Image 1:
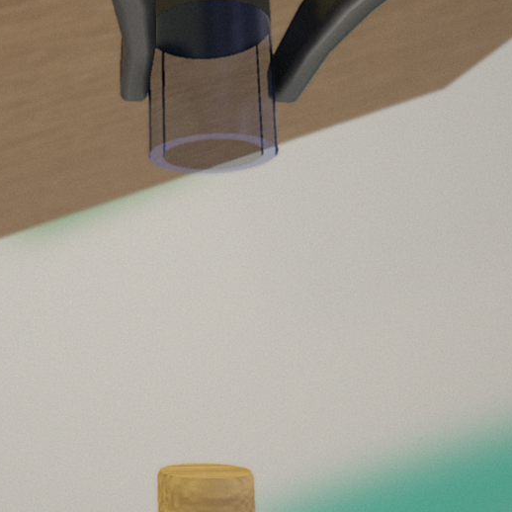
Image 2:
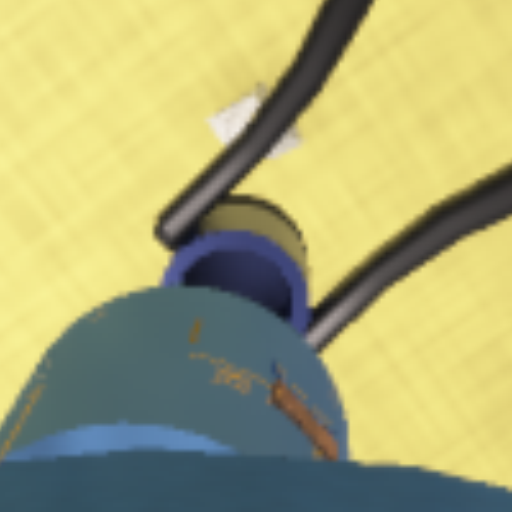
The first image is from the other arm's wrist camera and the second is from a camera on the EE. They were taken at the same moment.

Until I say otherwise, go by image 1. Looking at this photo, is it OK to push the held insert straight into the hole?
Not yet. Shift the held insert 2.6 mm to the right. Then push it straight in.
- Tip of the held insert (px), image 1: (205, 470)
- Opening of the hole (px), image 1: (212, 155)
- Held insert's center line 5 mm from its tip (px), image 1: (206, 508)
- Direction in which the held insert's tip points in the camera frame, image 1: [0.00, -0.98, 0.20]
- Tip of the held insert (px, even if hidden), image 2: (197, 386)
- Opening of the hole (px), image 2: (233, 305)
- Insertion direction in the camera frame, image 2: [0.08, -0.29, 0.95]
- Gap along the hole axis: 45.8 mm
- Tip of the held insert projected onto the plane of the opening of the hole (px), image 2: (217, 294)
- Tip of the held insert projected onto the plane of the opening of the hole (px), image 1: (196, 156)
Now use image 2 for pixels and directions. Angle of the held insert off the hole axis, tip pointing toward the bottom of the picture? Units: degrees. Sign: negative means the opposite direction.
-1
